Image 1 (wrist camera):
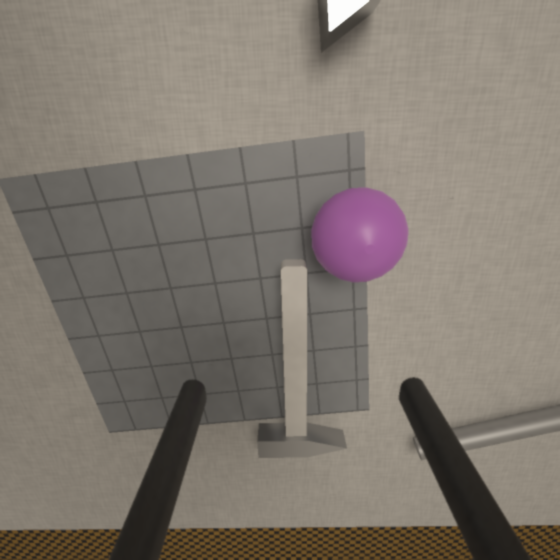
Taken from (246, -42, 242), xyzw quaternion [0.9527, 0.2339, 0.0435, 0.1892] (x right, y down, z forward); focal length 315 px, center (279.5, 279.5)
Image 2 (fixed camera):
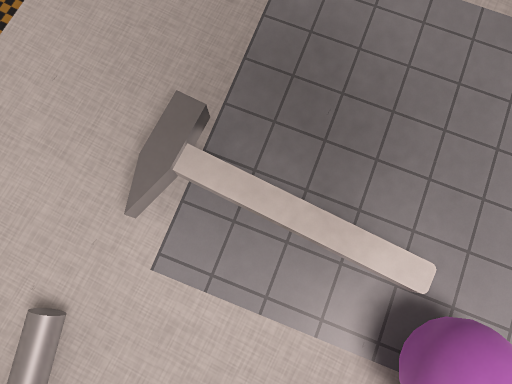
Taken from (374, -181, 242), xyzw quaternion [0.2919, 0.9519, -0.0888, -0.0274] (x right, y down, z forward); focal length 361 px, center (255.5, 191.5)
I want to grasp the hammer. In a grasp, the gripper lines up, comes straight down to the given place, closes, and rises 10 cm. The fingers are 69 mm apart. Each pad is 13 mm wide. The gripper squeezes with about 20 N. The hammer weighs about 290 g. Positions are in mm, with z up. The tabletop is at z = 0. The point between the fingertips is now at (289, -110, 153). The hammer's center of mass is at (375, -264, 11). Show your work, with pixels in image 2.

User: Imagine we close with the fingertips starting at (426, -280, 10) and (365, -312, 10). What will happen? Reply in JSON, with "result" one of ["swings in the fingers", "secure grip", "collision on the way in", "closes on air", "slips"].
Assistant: Open fingertips: (106, 179) and (160, 93)
Their height above the table: 10 mm
Way in: clear.
Between the pads: nothing. They close 7 mm to the side of it.
Answer: {"result": "closes on air"}
